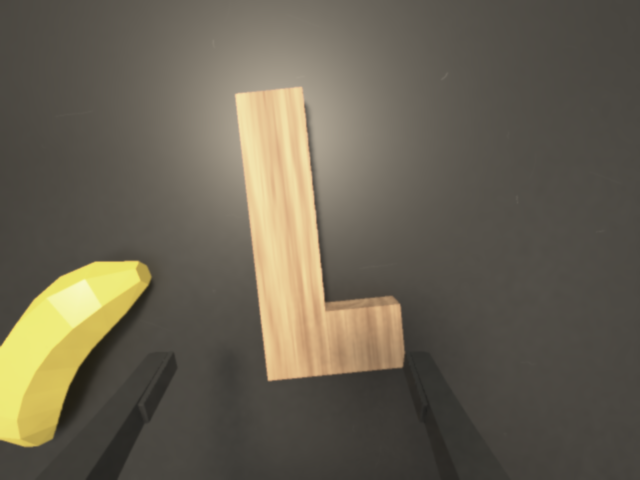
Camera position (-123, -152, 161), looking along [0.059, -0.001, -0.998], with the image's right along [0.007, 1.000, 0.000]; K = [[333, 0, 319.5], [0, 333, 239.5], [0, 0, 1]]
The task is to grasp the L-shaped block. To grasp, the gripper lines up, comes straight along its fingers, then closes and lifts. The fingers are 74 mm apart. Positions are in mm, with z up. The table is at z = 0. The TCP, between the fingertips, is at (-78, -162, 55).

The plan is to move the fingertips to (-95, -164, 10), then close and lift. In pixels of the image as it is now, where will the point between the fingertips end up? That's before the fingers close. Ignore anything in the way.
(294, 280)

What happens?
It's held firmly, and lifts cleanly.
